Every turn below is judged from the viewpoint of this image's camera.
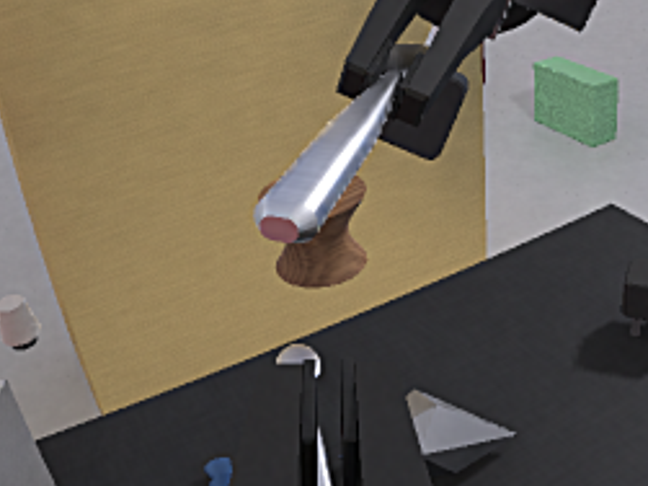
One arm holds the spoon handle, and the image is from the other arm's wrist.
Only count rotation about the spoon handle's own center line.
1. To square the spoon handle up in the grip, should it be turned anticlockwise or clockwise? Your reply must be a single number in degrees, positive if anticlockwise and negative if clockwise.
-18
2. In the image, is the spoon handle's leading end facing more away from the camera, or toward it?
toward
